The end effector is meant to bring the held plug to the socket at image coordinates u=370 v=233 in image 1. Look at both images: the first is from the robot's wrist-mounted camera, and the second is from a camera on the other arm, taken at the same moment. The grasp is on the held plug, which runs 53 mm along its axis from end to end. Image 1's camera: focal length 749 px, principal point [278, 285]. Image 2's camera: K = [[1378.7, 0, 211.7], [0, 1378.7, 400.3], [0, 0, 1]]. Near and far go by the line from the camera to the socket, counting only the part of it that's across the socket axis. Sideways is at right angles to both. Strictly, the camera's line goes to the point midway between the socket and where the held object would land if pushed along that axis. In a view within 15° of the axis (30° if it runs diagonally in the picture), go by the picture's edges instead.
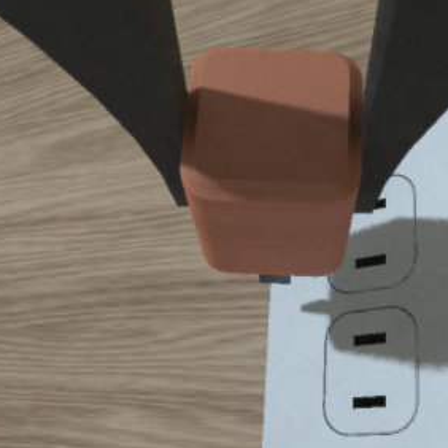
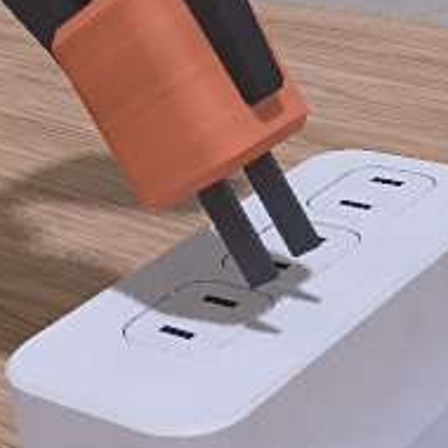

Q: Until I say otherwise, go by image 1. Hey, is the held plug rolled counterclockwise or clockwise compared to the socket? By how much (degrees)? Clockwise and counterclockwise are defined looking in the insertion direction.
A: 0°
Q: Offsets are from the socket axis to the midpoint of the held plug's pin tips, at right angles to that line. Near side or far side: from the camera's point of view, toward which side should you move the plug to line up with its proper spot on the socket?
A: Near side
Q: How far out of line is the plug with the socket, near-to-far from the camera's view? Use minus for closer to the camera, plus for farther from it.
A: +9.0 mm
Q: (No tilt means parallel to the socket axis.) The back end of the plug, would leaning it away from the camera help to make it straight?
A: Yes
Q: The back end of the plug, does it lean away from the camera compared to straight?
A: No
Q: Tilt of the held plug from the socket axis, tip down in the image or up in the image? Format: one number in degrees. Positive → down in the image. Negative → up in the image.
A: +20
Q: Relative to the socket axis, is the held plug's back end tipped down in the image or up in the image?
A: Up
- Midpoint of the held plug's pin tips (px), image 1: [276, 252]
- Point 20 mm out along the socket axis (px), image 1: [324, 196]
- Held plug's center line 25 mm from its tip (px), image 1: [275, 199]
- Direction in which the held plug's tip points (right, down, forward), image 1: [0.01, 0.33, 0.94]
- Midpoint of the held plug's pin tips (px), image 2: [287, 267]
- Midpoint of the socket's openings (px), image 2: [199, 316]
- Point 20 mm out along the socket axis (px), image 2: [187, 213]
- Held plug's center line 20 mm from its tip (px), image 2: [228, 163]
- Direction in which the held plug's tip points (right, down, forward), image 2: [0.50, 0.85, 0.17]
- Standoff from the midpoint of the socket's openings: 11.0 mm
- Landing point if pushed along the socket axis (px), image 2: [291, 323]
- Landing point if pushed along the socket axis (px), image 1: [303, 268]
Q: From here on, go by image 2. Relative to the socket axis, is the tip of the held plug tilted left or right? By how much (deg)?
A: Right, 25°
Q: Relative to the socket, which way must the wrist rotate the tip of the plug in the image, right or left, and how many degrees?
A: Left, 25 degrees
